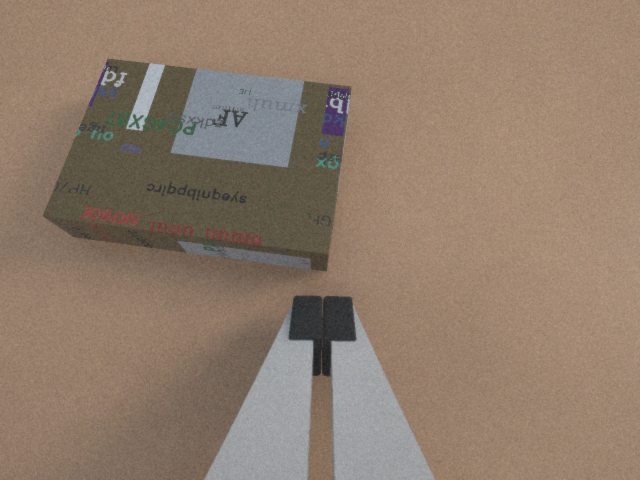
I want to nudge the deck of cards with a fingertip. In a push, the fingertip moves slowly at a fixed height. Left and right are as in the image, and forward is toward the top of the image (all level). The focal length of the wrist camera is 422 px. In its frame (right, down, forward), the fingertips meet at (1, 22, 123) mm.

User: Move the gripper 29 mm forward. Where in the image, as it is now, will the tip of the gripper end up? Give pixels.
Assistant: (321, 222)

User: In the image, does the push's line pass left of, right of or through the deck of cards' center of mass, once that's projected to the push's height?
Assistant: Right of it

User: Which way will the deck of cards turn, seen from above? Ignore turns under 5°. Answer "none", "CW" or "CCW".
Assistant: CCW

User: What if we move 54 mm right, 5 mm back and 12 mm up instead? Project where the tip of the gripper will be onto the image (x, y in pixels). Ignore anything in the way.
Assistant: (531, 324)
